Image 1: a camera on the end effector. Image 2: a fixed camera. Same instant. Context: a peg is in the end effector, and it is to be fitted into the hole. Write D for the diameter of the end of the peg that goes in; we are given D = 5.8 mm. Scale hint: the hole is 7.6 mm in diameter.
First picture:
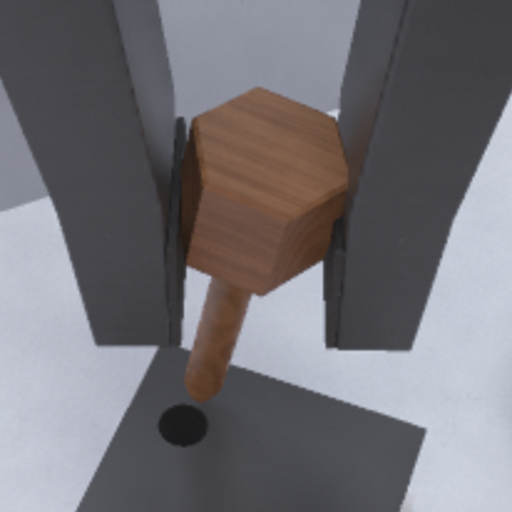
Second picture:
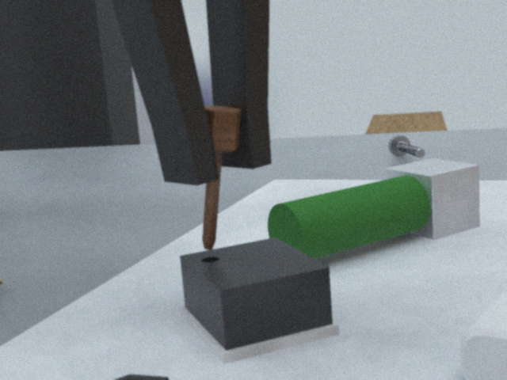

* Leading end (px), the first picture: (200, 391)
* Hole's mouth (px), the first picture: (183, 425)
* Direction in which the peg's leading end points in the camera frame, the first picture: [-0.17, 0.42, 0.89]
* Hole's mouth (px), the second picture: (210, 259)
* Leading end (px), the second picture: (208, 248)
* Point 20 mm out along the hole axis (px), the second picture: (205, 212)
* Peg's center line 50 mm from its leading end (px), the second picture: (217, 128)
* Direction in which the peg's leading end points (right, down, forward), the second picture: [-0.08, 0.98, 0.20]
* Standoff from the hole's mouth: 3.4 mm
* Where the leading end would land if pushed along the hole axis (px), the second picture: (209, 256)
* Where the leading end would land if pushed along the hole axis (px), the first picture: (200, 403)
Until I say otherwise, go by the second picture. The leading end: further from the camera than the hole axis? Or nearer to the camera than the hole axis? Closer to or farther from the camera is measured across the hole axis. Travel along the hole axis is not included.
Further
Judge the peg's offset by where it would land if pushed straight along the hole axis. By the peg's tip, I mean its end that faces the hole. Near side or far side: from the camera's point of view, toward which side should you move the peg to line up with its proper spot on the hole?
Near side
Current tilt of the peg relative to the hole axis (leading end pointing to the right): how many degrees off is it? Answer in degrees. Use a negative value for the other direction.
-9.3
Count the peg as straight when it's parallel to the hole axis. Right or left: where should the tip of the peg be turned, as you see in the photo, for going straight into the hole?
right
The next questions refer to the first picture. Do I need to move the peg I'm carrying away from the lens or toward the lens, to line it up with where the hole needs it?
I need to move it toward the lens.
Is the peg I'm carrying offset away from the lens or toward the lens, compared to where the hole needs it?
It's offset away from the lens.
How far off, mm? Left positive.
-2.6 mm
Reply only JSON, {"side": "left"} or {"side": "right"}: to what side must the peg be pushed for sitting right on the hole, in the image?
{"side": "left"}
